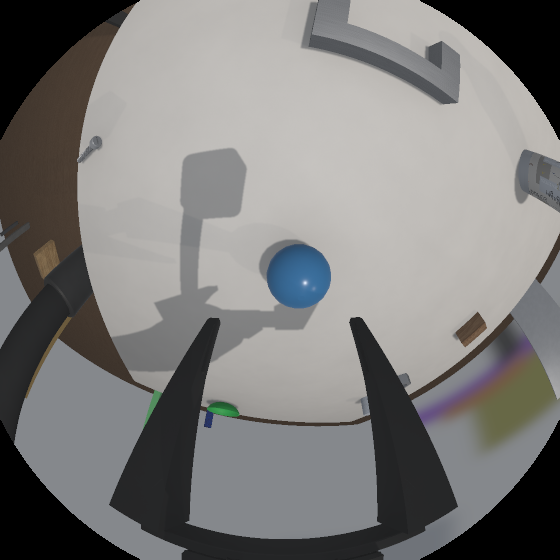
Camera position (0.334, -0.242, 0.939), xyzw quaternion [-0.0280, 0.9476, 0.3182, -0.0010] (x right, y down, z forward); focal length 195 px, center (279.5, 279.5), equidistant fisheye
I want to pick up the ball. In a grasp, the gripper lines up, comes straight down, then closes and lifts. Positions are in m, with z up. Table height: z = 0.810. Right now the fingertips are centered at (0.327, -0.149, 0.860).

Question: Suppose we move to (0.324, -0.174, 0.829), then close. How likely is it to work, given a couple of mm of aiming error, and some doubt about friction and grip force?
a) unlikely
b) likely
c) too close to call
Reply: c
